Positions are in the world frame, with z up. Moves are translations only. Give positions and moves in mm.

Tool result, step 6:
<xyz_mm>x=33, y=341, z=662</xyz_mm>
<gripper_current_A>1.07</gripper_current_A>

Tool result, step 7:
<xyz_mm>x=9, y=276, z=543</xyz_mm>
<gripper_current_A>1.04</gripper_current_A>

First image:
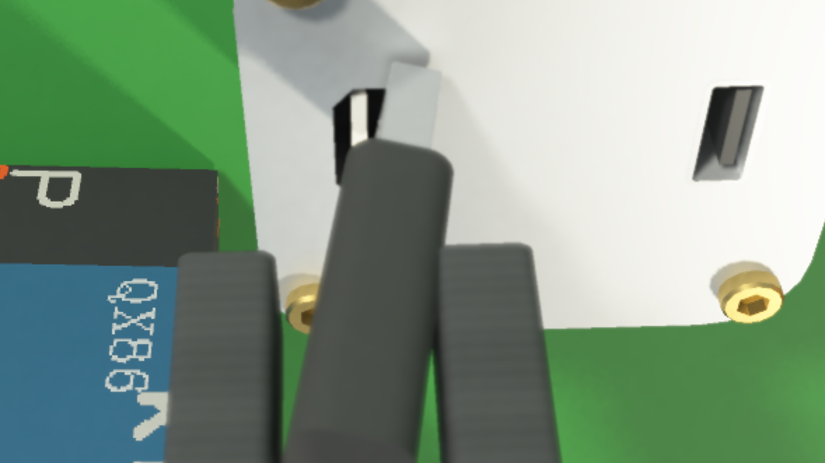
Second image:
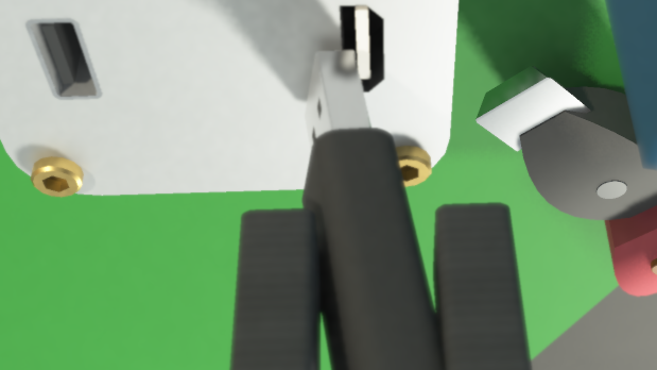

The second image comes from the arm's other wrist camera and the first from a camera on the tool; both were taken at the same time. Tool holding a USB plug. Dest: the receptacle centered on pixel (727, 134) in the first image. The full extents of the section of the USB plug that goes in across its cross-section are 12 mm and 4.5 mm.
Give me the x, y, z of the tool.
x=9, y=276, z=543

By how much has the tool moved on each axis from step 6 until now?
x=-24, y=-65, z=-119

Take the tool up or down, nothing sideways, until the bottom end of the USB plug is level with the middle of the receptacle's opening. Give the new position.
x=9, y=276, z=542
